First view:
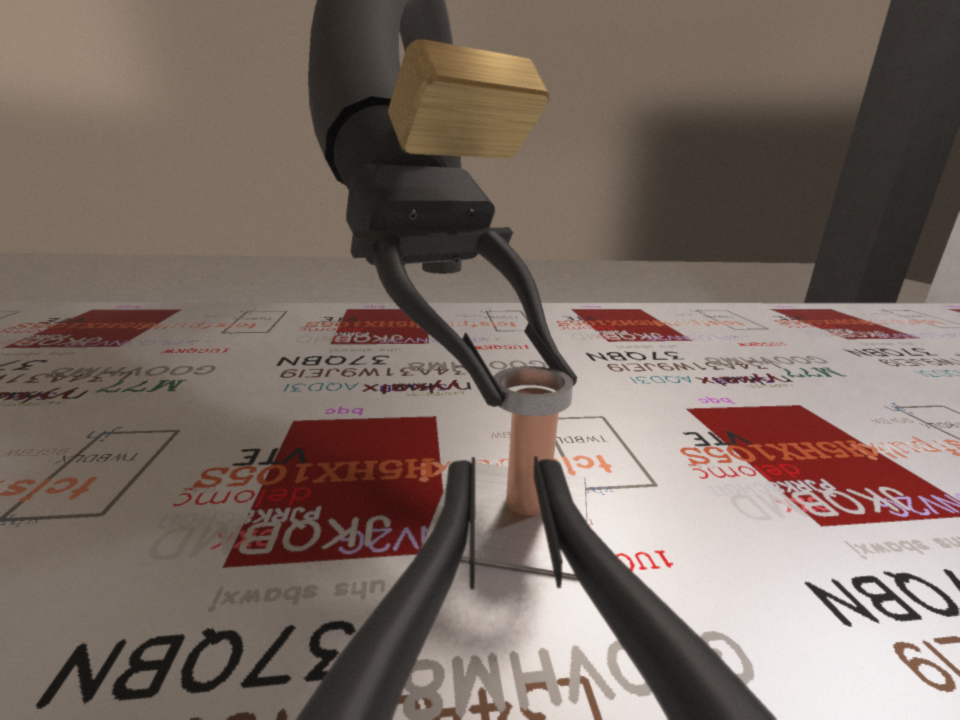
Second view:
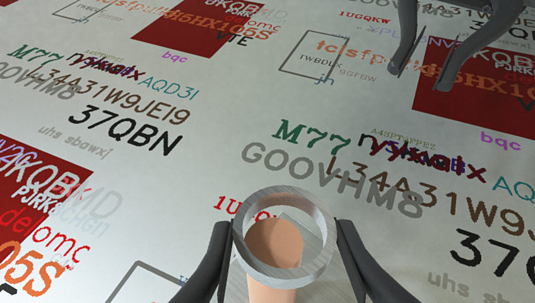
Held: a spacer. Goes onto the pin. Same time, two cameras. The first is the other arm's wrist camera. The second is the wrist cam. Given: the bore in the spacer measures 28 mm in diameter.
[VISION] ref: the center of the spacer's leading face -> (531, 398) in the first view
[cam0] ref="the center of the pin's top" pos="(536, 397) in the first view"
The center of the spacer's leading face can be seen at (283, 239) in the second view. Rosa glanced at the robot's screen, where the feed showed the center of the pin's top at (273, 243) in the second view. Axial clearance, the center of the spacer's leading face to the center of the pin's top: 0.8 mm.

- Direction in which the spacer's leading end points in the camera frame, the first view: [0.00, 0.94, 0.35]
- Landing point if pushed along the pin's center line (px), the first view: (531, 399)
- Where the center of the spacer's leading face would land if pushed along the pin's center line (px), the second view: (283, 240)
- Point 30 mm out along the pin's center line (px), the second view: (274, 191)
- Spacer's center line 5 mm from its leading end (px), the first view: (531, 387)
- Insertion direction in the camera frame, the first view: [-0.03, 0.93, 0.36]
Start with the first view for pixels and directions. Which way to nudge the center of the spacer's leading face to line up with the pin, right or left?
Right
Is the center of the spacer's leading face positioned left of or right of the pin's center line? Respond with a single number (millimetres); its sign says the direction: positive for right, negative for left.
-2.1
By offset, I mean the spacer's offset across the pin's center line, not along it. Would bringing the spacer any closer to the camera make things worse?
Yes
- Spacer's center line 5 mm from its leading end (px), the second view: (284, 232)
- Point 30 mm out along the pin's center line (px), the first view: (541, 332)
